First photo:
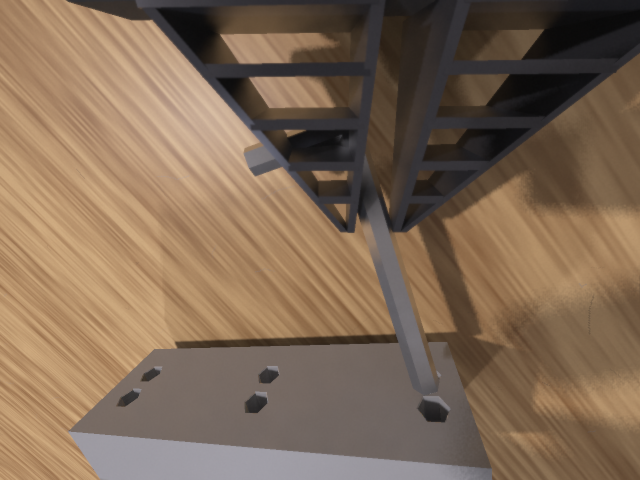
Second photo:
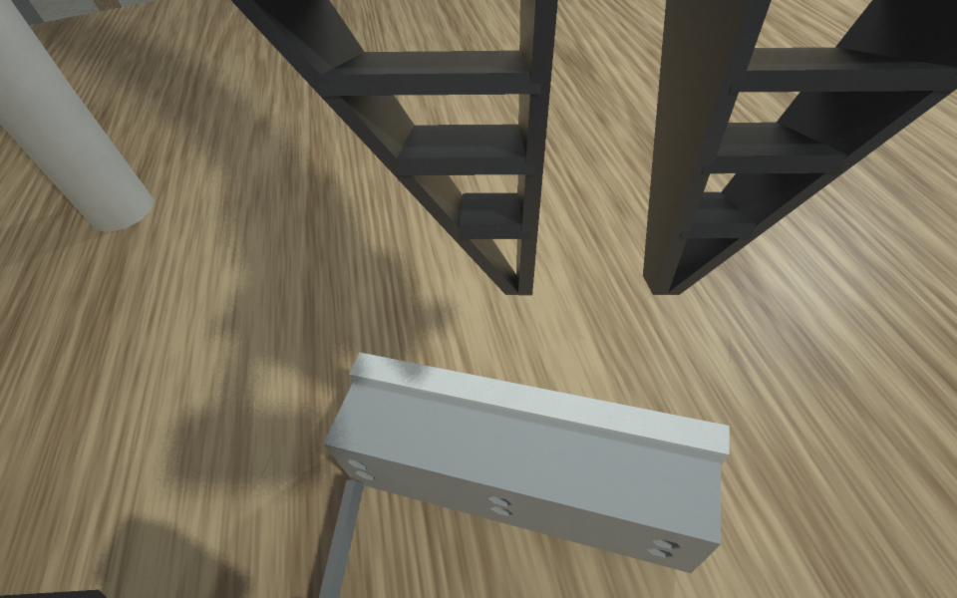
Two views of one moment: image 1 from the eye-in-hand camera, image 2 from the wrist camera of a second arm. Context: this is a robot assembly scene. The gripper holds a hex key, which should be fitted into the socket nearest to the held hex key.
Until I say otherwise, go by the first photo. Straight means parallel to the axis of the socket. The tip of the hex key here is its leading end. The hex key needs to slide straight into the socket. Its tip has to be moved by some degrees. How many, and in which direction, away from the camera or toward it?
7 degrees, away from the camera.

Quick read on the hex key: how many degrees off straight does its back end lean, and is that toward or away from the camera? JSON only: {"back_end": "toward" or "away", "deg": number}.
{"back_end": "away", "deg": 7}

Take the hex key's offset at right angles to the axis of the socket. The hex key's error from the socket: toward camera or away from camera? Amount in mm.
Away from camera, 2.3 mm.

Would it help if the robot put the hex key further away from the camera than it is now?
No

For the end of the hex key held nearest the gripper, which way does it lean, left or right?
left

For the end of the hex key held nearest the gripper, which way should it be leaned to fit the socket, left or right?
right

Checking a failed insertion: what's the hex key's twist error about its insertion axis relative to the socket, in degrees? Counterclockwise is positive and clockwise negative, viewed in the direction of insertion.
12°

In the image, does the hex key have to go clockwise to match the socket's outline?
Yes.
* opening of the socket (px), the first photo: x=433, y=408
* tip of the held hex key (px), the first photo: x=426, y=386
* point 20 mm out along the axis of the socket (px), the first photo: x=427, y=352
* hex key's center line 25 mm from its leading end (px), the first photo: x=402, y=308
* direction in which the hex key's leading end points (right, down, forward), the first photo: [0.32, 0.94, 0.12]
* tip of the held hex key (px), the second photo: x=355, y=481
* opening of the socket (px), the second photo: x=357, y=464
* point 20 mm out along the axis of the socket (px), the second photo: x=334, y=517
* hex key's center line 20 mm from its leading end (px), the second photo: x=342, y=538
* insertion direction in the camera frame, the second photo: [0.27, -0.76, 0.59]
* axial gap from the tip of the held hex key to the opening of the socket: 5.5 mm
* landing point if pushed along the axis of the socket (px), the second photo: x=361, y=467
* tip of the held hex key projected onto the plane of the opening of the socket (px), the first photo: x=428, y=400
